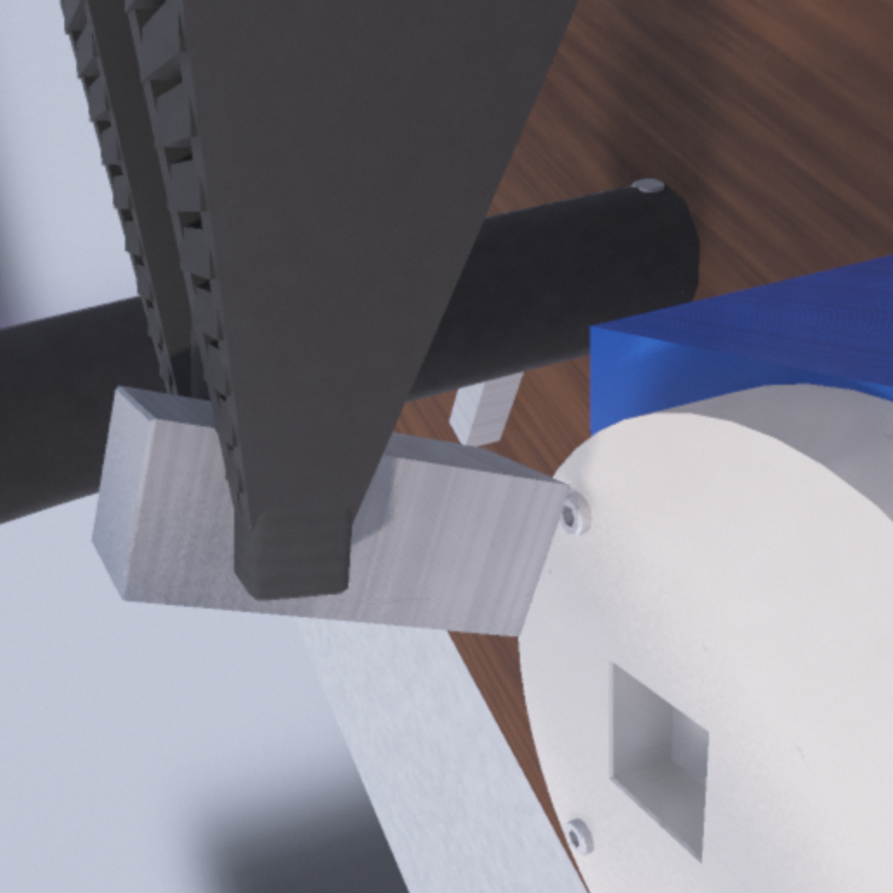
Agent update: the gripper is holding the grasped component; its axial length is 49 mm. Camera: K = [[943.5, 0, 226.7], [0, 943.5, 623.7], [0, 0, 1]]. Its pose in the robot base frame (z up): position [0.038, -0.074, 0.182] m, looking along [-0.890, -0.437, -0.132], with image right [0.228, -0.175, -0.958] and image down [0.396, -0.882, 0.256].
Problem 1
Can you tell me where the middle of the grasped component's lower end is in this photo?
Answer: [503, 538]
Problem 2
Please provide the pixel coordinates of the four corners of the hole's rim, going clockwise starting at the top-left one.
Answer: [610, 662], [707, 733], [699, 859], [610, 777]
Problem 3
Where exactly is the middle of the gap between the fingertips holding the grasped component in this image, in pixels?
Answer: [254, 539]
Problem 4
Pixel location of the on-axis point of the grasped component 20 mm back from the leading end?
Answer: [360, 519]
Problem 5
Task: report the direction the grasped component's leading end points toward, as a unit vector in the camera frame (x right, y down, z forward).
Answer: [0.94, 0.08, 0.34]
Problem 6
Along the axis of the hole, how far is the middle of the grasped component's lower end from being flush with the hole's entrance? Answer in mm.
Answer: 21.1 mm
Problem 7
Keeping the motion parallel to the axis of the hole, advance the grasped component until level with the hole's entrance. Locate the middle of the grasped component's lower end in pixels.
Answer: [655, 498]
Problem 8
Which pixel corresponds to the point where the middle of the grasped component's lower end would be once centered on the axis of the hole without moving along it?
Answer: [520, 798]
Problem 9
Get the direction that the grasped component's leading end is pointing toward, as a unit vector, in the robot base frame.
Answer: [-0.06, -0.38, -0.92]
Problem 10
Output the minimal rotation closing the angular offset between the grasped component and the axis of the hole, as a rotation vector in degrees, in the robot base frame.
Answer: [23, -3, 0]
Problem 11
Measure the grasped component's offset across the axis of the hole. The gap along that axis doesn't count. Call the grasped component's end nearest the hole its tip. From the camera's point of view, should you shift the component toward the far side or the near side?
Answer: The far side
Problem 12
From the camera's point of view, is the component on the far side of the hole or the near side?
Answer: The near side
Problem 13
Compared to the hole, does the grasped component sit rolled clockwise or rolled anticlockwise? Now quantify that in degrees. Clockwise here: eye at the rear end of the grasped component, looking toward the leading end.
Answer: 0°
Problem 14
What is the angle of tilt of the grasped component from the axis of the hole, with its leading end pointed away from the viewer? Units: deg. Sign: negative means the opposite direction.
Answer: 16
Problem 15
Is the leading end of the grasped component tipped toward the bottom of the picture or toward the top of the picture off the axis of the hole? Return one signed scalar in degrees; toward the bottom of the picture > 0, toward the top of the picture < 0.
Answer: 17
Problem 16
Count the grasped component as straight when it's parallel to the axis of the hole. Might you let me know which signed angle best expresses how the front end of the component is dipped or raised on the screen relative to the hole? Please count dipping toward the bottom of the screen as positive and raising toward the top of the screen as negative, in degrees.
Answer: +17°
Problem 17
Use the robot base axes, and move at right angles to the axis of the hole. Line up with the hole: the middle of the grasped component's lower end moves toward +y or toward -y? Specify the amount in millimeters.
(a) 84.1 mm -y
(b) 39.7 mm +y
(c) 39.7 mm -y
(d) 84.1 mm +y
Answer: c
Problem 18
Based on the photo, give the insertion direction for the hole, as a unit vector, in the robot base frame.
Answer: [0.00, 0.00, -1.00]
